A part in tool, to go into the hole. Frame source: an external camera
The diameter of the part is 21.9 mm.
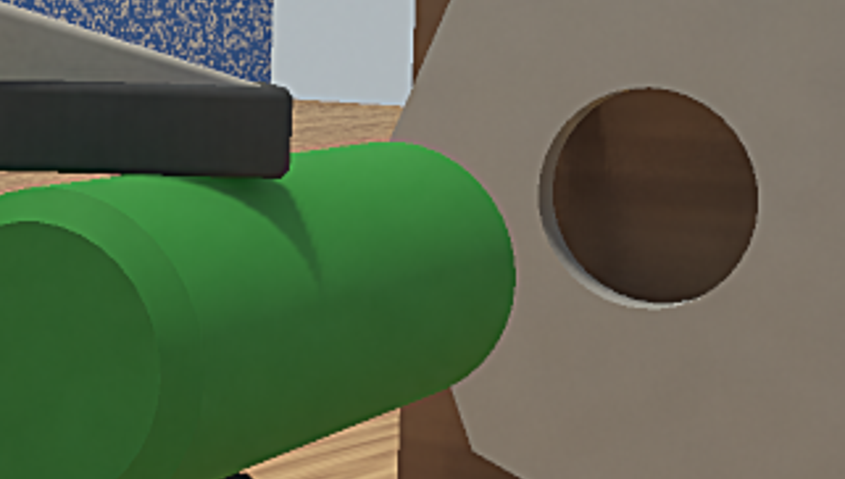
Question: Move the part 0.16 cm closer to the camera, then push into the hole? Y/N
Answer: No. That move goes the wrong way. Shift the part 0.16 cm farther from the camera. Then slide it straight in.
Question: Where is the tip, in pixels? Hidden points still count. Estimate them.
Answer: (400, 267)
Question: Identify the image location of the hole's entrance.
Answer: (645, 198)
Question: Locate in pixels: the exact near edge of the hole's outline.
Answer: (754, 170)
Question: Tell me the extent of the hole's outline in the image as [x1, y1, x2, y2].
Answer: [538, 87, 757, 308]
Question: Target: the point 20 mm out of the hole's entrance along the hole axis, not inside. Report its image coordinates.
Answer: (593, 211)
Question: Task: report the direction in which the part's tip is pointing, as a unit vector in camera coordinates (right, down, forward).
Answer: [0.50, -0.05, 0.87]
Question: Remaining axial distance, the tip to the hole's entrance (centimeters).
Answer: 8.06 cm
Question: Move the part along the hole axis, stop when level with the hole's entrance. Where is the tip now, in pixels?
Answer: (660, 199)
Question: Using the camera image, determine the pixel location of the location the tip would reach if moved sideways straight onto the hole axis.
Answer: (381, 265)
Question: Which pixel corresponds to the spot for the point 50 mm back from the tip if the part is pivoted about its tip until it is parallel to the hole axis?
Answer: (121, 340)
